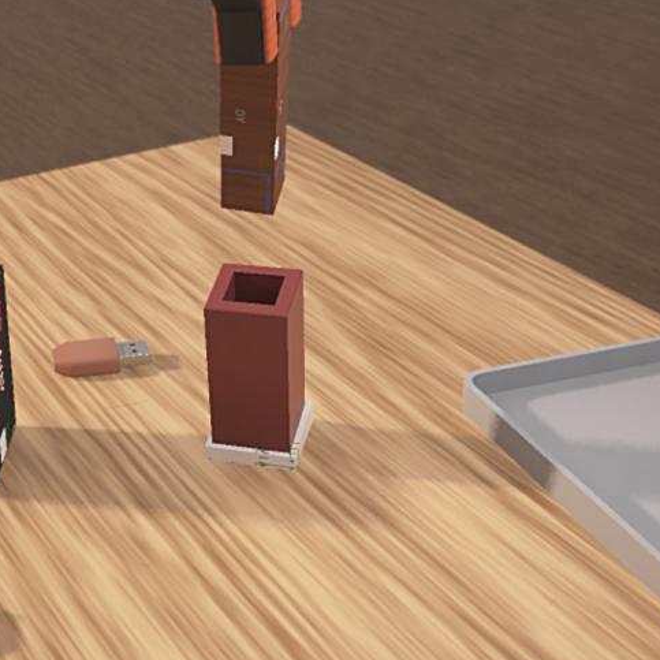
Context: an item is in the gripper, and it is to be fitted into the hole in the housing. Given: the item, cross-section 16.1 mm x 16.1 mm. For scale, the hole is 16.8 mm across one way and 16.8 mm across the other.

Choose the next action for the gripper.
Tilt the item's back end 2 deg to the left and 13 deg away from the viewer, pivoting on its tip. Move the item 0.7 mm to the left. Then slide it straight in.
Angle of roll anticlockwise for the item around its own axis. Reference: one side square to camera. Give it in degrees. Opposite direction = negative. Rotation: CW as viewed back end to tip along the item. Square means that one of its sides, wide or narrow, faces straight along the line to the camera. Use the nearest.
-12
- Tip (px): x=252, y=194
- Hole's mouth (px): x=253, y=288
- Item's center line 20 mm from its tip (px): x=253, y=144
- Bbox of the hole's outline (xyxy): [222, 271, 285, 305]
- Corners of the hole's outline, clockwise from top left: x=233, y=271, x=285, y=276, x=274, y=305, x=222, y=300
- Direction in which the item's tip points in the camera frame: [0.11, 0.67, 0.74]
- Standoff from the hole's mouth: 34.8 mm
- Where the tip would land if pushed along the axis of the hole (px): x=256, y=288
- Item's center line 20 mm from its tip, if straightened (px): x=250, y=136
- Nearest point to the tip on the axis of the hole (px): x=250, y=194
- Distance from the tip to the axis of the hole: 0.8 mm
